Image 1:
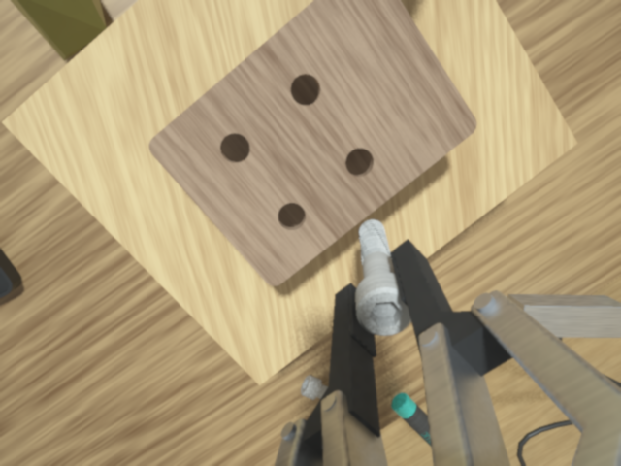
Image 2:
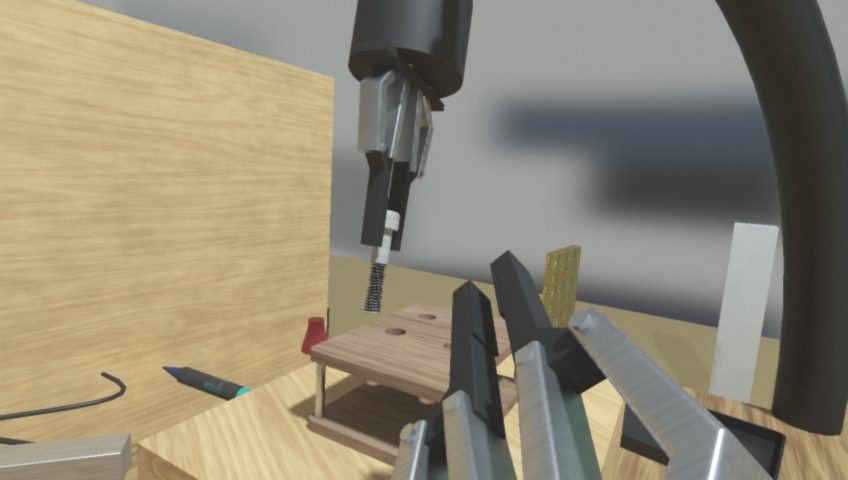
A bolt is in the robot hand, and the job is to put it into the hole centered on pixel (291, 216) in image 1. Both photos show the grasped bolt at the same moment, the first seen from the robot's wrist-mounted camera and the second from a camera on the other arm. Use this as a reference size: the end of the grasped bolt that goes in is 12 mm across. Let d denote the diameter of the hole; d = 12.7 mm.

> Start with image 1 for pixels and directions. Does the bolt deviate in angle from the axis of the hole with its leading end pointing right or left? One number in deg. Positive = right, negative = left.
+9

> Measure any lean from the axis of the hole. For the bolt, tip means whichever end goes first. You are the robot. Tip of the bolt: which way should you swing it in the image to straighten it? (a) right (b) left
b

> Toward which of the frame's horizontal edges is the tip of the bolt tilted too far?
Toward the top edge

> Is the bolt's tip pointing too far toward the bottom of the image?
No

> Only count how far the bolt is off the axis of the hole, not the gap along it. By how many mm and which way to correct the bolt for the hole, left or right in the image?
36.6 mm left

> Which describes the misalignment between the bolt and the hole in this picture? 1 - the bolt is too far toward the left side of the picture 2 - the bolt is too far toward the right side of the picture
2

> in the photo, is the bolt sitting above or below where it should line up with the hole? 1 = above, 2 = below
2

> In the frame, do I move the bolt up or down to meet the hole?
up
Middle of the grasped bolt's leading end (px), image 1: [371, 231]
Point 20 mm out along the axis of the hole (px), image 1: [294, 226]
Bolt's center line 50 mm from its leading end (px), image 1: [381, 286]
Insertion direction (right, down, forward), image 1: [-0.09, -0.26, 0.96]
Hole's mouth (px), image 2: [427, 316]
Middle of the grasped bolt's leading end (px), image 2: [371, 312]
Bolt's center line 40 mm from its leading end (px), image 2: [380, 252]
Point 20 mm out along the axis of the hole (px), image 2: [428, 287]
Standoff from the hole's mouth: 2.7 mm
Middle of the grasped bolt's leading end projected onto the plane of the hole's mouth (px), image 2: [371, 316]
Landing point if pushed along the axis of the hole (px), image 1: [370, 229]
